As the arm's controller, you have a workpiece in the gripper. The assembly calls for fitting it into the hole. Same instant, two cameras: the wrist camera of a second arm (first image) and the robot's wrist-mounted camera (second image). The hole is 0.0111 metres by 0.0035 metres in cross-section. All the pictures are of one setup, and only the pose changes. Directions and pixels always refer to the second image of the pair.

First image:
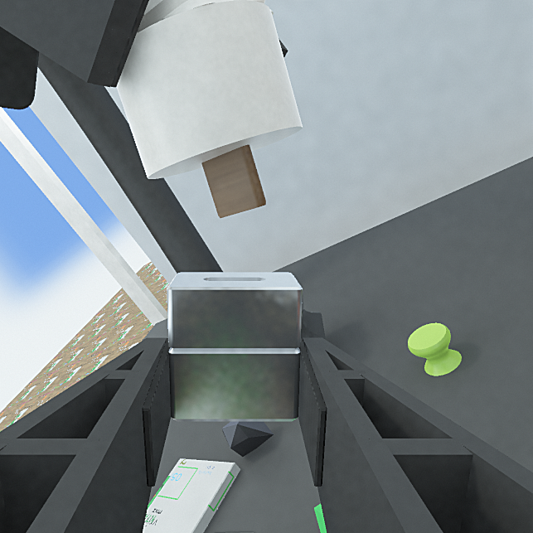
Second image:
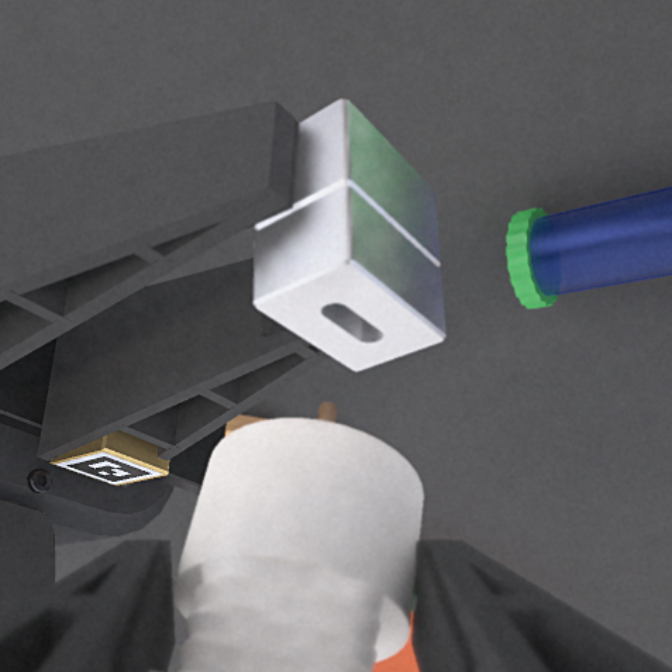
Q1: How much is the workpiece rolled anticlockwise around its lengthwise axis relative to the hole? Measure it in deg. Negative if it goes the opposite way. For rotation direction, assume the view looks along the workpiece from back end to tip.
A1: -39
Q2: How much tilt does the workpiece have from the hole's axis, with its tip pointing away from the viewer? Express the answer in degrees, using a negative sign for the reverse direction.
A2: 15
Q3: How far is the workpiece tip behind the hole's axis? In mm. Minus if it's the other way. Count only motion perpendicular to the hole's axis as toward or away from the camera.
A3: 4.0
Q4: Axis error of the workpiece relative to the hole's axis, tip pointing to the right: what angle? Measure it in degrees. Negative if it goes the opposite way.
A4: 9

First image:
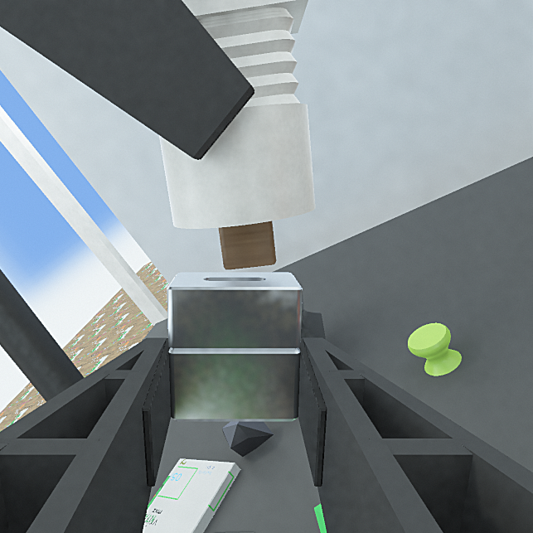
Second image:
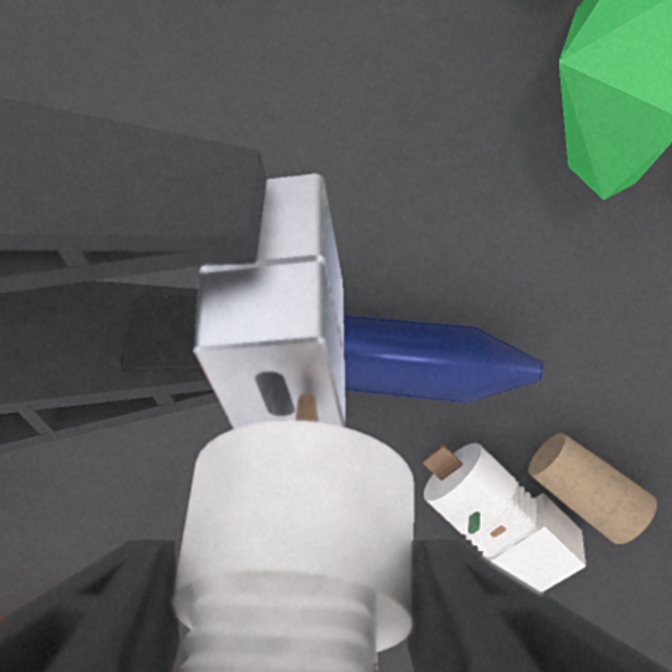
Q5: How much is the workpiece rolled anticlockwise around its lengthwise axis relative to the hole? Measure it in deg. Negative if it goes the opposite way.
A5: -3
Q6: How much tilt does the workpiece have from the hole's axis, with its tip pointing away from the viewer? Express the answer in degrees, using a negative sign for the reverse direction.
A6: 7
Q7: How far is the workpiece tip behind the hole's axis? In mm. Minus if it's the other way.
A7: 2.2
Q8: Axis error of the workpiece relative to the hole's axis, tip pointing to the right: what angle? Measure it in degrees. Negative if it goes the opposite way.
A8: 4

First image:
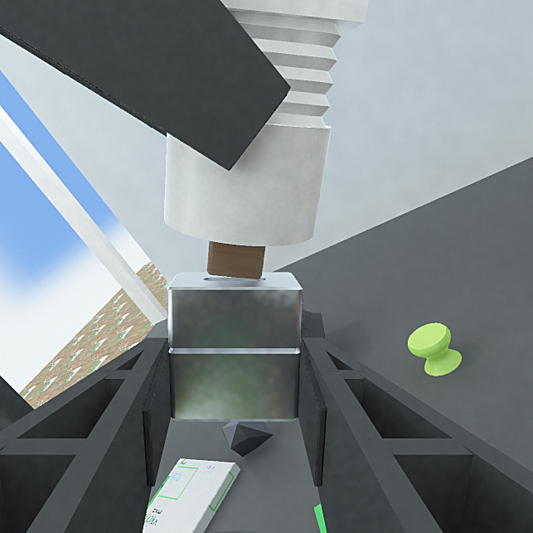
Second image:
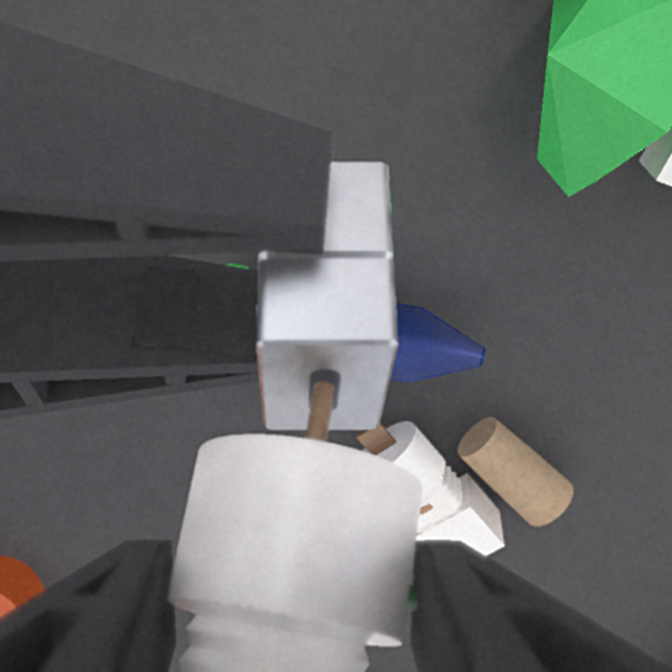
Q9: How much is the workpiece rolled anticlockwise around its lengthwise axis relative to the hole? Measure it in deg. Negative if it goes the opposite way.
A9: 0
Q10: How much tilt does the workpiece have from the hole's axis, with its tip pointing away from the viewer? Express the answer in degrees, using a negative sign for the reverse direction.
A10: -5
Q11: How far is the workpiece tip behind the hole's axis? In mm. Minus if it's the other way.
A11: -0.1
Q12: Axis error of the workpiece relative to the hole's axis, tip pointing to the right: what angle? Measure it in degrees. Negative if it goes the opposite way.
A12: 10

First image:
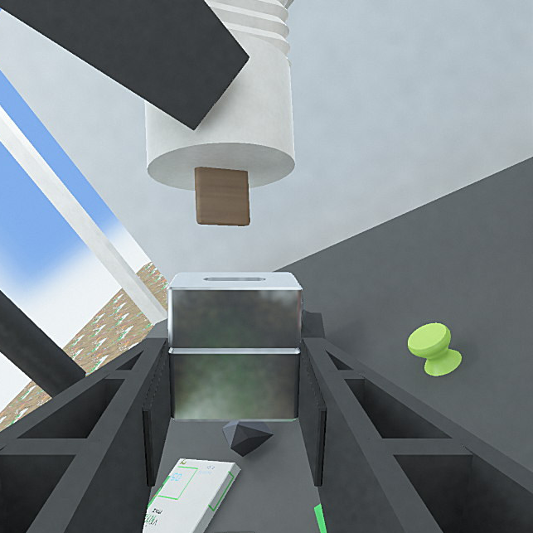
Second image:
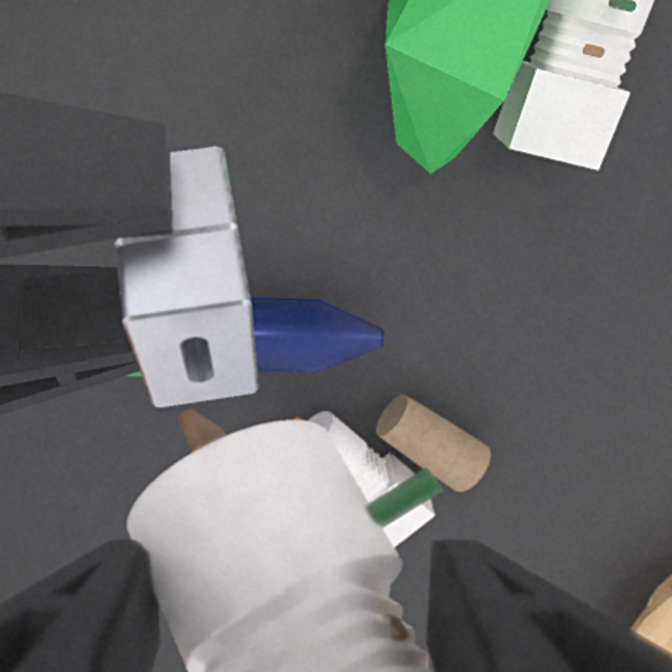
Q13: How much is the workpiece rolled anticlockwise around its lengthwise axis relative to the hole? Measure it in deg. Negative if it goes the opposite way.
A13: 23
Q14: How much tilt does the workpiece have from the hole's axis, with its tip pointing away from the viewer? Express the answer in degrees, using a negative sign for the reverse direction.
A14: 3
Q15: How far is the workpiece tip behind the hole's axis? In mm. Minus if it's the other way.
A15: -1.8
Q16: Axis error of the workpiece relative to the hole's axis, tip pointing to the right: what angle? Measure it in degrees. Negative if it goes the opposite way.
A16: -16
